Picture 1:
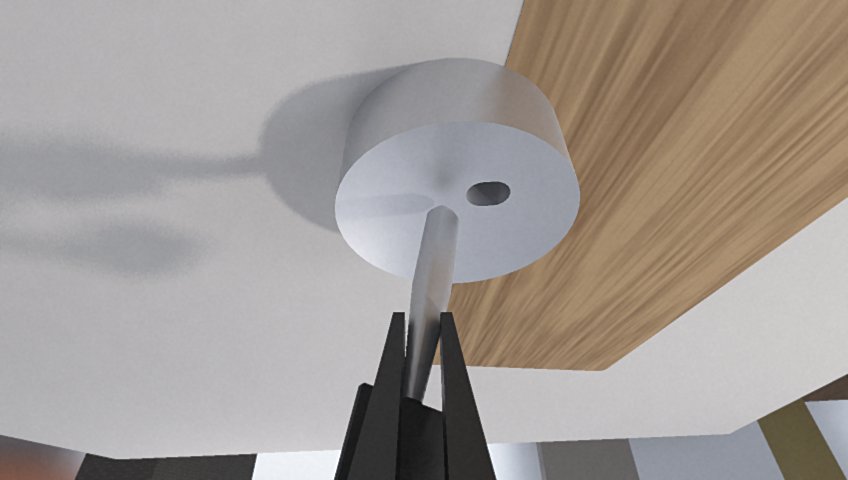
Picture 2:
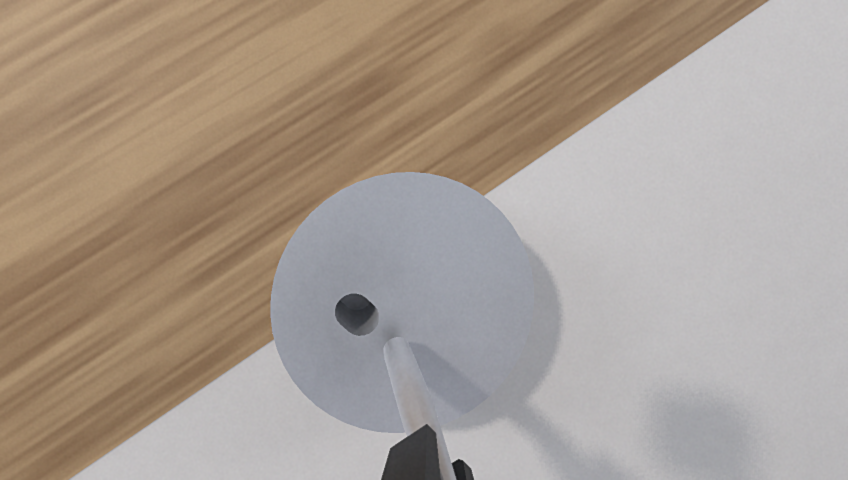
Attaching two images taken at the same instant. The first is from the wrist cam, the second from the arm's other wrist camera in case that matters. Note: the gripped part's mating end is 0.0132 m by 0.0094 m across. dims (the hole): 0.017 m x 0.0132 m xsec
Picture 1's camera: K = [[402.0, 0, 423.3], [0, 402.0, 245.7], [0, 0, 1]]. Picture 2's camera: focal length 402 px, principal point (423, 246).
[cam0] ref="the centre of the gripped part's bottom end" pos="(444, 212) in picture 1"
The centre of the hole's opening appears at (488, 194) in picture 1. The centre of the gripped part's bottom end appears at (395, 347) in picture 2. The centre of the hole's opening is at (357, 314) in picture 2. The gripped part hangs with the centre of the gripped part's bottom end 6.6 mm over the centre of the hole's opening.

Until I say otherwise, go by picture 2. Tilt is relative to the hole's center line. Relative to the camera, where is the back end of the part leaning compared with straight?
Away from the camera
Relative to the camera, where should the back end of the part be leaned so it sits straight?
Toward the camera
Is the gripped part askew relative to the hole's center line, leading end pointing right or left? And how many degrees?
0.2° left
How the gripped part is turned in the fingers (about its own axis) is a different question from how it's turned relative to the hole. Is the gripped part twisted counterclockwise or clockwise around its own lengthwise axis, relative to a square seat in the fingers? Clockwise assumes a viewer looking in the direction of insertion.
Clockwise
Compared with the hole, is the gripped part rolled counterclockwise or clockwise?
Clockwise
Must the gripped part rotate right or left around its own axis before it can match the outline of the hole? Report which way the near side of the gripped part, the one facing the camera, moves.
Left
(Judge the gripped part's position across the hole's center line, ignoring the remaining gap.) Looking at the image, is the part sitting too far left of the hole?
No
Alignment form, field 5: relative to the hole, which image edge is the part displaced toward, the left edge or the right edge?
Right edge
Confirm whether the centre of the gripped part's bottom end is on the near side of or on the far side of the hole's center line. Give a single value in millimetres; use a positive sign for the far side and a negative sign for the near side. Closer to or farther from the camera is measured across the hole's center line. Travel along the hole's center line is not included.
14
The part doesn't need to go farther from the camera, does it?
No, it doesn't.
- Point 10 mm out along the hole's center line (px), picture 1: (490, 213)
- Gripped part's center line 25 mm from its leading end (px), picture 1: (436, 262)
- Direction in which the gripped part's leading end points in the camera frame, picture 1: [0.15, -0.75, 0.65]
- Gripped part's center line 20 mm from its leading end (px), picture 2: (406, 381)
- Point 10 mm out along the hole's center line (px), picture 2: (358, 323)
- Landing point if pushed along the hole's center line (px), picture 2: (393, 341)
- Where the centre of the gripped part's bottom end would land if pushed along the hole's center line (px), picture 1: (444, 199)
